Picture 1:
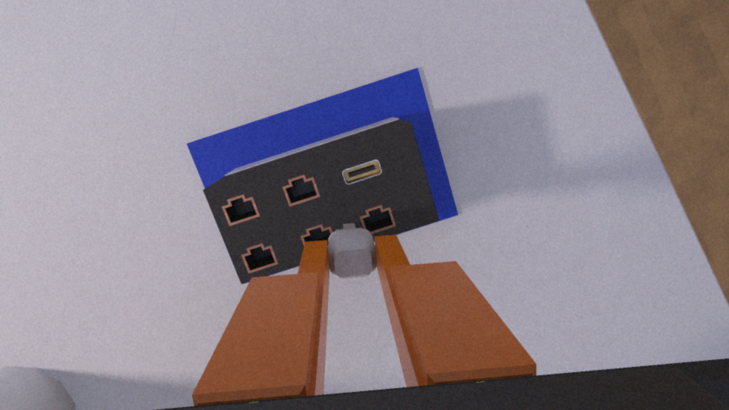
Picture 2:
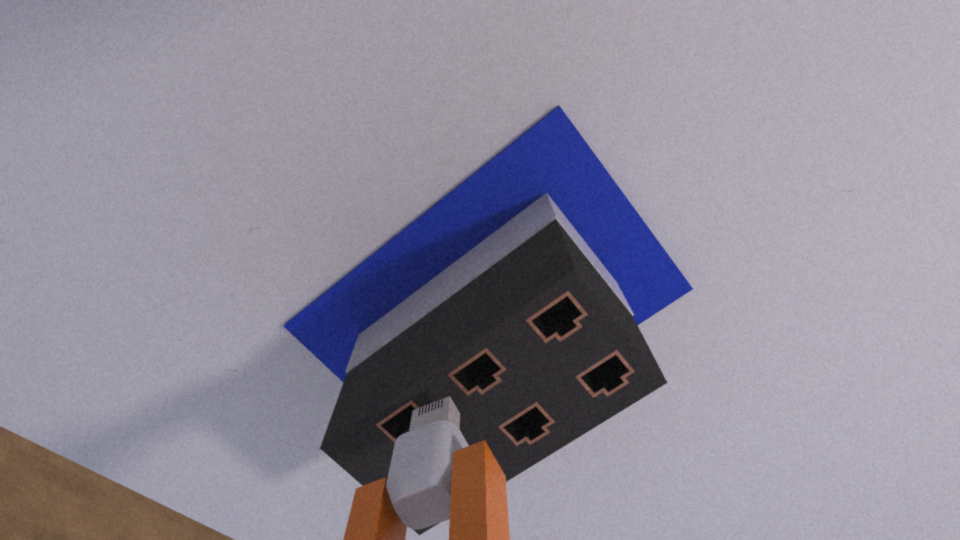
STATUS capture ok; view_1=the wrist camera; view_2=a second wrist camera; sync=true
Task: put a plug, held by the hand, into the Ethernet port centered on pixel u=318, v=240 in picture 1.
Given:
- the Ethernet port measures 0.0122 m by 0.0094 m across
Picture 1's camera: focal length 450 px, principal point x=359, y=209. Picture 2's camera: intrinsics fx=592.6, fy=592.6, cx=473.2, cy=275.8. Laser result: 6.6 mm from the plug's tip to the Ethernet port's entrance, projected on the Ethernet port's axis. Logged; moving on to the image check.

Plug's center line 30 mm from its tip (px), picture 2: x=427, y=489
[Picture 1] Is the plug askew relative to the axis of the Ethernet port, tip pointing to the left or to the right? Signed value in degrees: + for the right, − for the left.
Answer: -0.5
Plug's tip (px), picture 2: x=436, y=411
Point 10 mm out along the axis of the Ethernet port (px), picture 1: x=317, y=247
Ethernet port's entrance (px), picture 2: x=477, y=372
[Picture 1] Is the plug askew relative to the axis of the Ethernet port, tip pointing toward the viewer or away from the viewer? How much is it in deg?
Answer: Toward, 0.6°
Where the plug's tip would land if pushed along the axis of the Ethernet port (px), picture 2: x=437, y=397
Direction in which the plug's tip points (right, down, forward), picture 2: [0.01, -0.40, 0.92]
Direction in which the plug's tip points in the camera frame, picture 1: [-0.06, -0.23, 0.97]
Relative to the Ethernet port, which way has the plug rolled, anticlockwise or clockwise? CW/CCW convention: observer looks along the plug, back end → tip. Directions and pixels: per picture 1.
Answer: Clockwise
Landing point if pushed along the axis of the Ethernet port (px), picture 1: x=349, y=231
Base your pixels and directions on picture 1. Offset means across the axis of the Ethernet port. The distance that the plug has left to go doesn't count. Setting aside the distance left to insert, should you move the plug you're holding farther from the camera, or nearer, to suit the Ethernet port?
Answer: Farther
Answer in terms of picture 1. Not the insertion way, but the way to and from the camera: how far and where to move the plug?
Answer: 5 mm farther from the camera
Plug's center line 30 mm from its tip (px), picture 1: x=352, y=258
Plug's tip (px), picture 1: x=349, y=235
